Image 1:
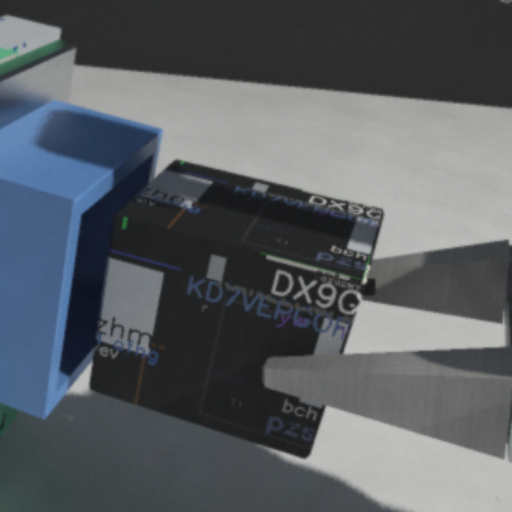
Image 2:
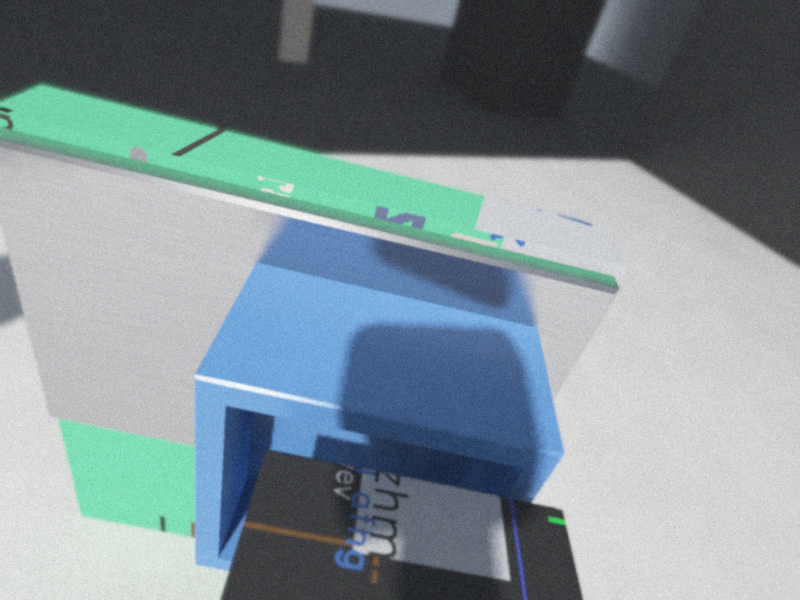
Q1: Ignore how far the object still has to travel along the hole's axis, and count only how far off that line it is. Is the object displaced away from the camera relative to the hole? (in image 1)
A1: Yes

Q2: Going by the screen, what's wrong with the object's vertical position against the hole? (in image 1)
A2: It's high

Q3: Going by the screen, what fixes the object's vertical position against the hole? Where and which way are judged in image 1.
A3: Bring it lower

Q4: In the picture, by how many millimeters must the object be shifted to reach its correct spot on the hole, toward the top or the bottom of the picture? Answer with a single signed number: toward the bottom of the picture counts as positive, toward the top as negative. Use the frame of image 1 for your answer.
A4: +2.0 mm

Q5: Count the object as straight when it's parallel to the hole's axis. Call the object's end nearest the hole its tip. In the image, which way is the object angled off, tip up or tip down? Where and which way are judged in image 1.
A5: Tip down
